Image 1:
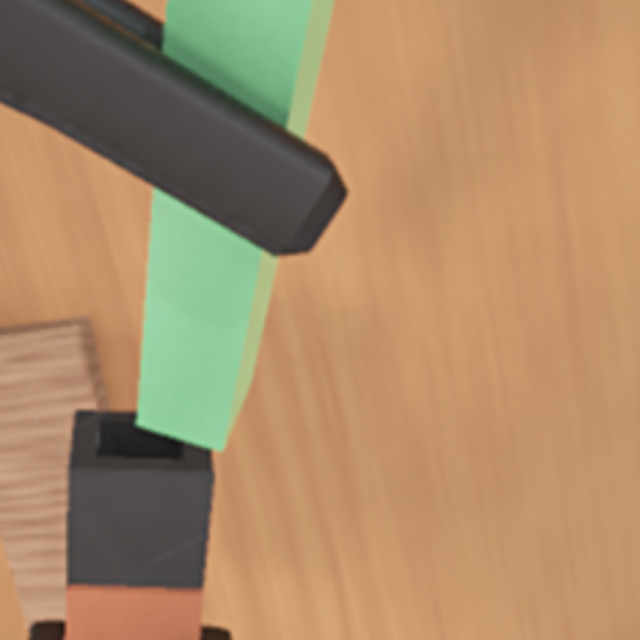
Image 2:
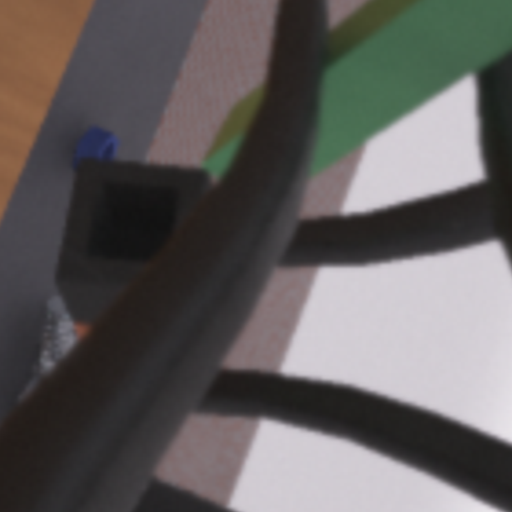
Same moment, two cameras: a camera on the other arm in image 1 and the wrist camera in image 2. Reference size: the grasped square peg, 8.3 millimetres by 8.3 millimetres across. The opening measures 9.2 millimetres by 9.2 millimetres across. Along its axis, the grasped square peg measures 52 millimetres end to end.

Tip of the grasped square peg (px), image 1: (194,404)
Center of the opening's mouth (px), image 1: (141,439)
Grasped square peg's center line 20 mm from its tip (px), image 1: (216,250)
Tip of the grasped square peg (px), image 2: (246,158)
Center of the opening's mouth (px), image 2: (133,222)
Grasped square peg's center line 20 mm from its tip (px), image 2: (342,89)
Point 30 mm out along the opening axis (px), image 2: (97,95)
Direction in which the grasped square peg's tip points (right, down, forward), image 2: [-0.50, 0.39, 0.77]
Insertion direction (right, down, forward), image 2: [0.00, 0.50, 0.86]
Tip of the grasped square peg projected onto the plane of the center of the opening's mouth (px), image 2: (250,195)
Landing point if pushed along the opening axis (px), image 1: (186,496)

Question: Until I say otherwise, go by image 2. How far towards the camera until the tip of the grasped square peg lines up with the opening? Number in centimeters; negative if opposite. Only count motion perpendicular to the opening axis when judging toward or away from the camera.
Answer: 0.03

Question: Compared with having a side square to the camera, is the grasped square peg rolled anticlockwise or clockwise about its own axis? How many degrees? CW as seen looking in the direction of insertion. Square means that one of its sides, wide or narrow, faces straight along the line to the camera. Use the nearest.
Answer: 22.2° anticlockwise

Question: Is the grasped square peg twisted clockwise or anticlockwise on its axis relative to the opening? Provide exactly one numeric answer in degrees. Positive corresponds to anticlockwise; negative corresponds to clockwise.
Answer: -19.1

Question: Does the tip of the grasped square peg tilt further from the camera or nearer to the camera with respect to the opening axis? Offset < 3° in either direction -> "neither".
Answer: Further

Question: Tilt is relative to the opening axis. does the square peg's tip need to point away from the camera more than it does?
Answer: no

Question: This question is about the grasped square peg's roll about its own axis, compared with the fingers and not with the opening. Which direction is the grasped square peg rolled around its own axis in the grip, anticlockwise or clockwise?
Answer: Clockwise

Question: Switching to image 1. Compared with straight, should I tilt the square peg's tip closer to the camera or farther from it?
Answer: Closer to the camera.

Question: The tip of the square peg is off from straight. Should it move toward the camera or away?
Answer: toward
